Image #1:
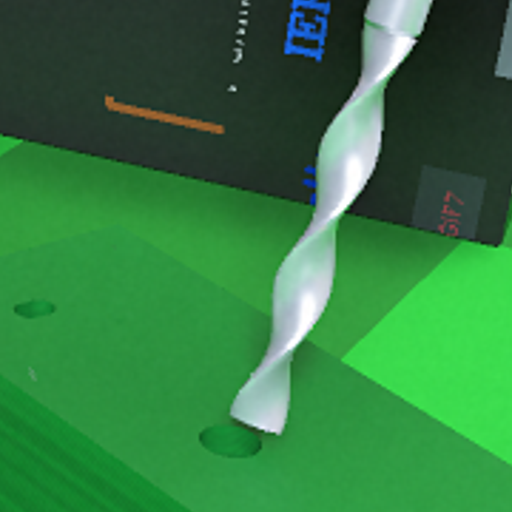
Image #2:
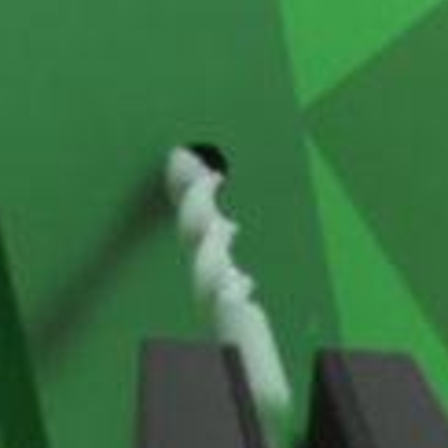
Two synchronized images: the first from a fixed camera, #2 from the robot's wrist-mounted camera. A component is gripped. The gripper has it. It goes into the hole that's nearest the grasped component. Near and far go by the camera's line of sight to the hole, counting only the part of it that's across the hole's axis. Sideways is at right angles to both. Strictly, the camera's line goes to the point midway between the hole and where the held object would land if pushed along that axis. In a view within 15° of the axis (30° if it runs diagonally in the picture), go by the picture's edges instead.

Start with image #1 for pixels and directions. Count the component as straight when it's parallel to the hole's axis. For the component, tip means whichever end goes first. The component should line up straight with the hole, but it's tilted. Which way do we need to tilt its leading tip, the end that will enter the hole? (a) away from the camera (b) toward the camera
a
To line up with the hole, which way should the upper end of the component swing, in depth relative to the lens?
Toward the lens
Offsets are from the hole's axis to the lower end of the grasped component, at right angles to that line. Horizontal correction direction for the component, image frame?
left
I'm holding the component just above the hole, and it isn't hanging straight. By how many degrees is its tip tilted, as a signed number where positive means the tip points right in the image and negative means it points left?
-9°
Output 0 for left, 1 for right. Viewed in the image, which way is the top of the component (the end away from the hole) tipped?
1
